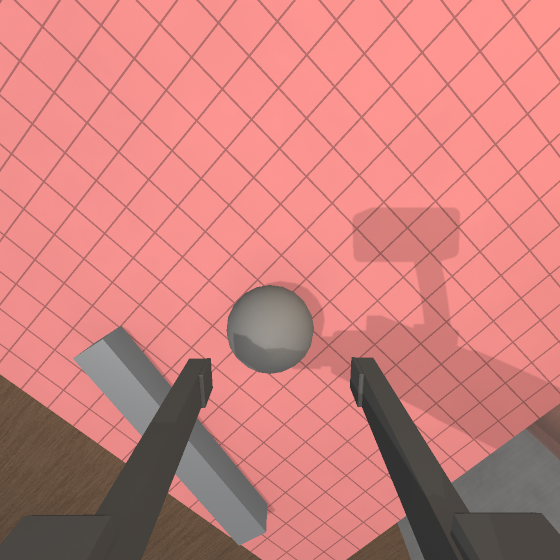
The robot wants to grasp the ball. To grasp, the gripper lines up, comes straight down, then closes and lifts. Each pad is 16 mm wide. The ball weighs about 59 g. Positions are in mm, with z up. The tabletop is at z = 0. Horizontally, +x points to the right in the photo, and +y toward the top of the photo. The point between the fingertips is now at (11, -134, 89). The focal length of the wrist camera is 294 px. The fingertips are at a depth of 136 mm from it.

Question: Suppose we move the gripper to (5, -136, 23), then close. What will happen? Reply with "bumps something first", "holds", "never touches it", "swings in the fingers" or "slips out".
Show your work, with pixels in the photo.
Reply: Open fingertips: (224, 323) and (317, 322)
Their height above the table: 23 mm
Way in: clear.
The fingers overlap it by 35 mm from their tips.
Width at the pads: 57 mm
Once gripped, the pads press on it head-on.
Weight: about 59 g
Center of mass: (270, 328), 2 mm horizontally from the middle of where it's gripped
The pads can hold that.
Answer: holds

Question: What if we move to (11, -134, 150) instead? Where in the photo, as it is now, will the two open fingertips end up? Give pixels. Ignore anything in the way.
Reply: (159, 499) and (404, 498)

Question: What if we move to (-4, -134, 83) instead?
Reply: (184, 365) and (316, 365)
